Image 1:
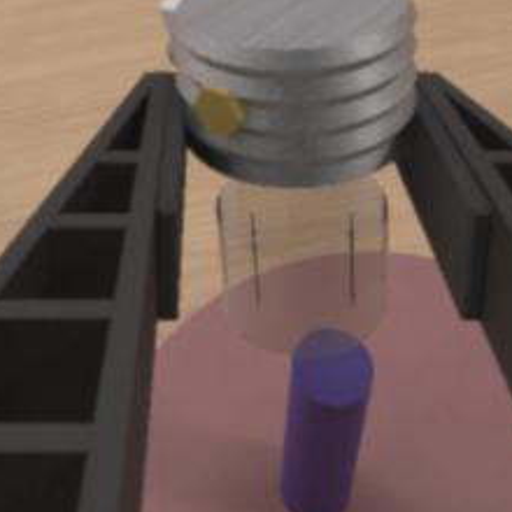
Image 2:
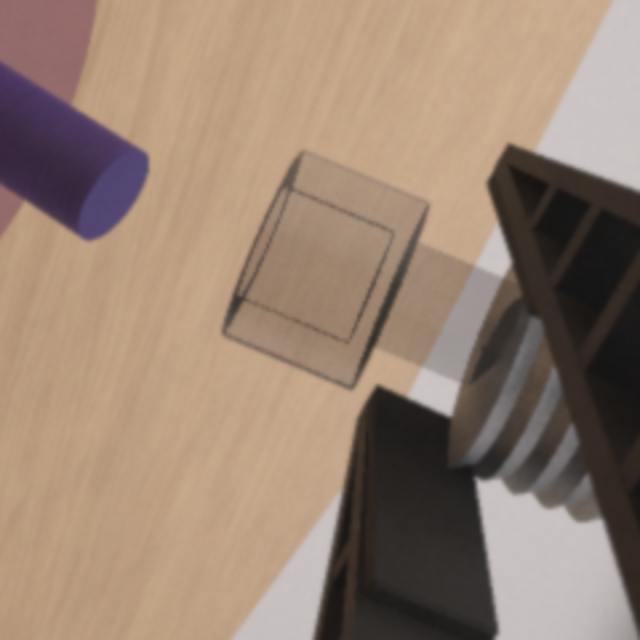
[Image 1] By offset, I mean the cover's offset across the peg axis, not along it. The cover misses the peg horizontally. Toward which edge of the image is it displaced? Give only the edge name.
left
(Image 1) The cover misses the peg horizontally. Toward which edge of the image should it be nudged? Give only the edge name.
right
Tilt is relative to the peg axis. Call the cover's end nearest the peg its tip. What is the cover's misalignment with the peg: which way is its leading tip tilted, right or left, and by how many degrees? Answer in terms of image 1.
Right, 7.1 degrees
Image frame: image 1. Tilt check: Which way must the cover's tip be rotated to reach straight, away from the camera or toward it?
The tip must be rotated 12.5° away from the camera.
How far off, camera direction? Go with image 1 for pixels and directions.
3 mm too close to the camera.
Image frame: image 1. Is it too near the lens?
Yes
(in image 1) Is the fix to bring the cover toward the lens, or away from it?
Away from the lens, 3 mm.
